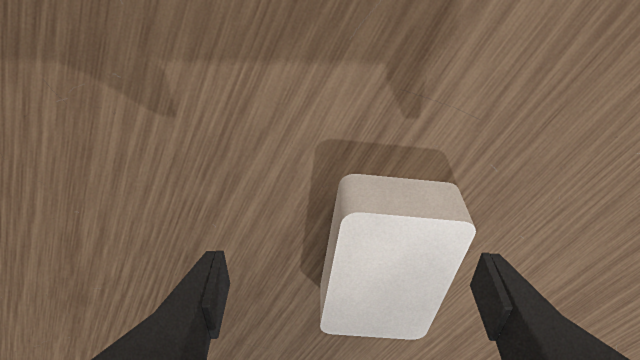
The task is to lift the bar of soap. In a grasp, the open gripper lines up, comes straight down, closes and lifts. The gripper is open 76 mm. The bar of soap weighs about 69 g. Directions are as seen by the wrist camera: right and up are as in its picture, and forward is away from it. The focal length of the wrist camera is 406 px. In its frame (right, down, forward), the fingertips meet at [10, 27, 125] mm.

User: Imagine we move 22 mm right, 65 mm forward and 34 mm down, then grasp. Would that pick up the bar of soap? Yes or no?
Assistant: Yes
